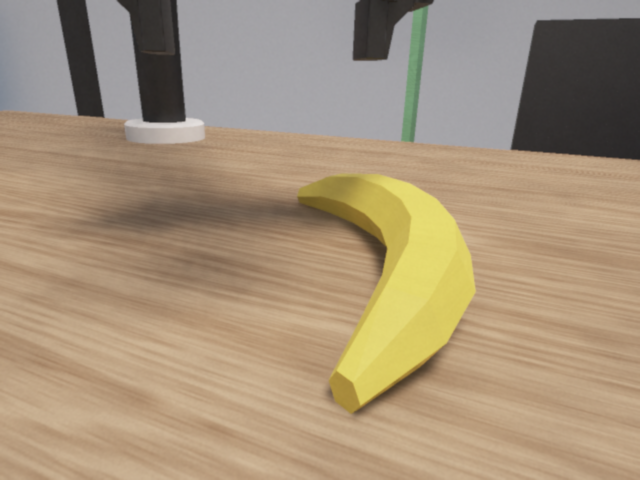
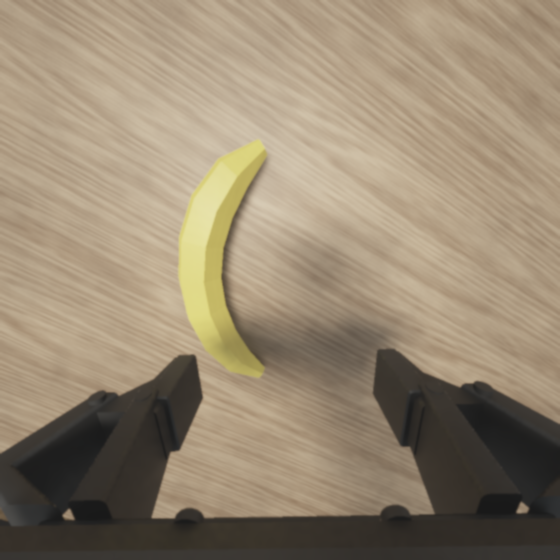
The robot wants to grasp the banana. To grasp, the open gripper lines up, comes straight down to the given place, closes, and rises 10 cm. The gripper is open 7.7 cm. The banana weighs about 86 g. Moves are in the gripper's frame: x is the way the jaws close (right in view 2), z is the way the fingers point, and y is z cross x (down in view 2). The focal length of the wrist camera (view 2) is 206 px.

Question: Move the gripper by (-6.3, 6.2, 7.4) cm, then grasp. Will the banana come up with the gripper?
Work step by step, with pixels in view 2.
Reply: Open fingertips: (171, 376) and (258, 374)
Their height above the table: 0.7 cm
Way in: a finger hits the banana at (258, 371).
Answer: No.
